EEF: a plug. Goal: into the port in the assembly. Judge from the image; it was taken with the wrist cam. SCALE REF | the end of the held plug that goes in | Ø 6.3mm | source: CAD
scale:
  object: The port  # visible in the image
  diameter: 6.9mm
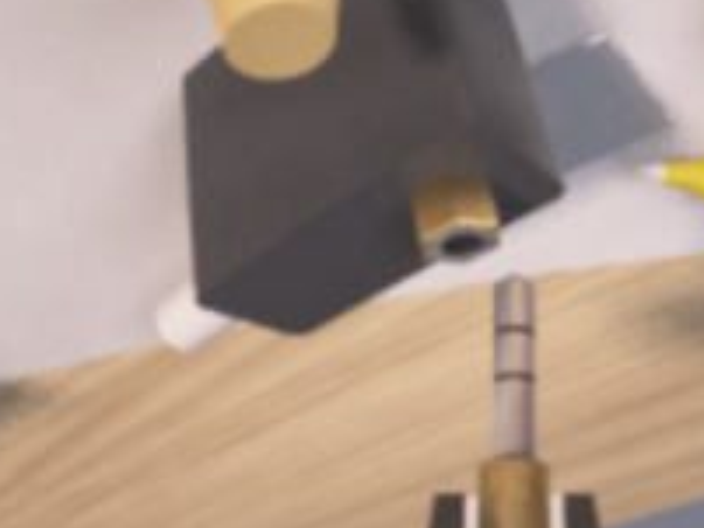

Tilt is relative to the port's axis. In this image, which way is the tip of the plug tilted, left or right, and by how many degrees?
Right, 12 degrees
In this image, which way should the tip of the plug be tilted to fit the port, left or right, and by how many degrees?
Left, 12 degrees
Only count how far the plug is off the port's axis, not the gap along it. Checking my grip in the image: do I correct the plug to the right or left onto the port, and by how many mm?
Left, 6.7 mm
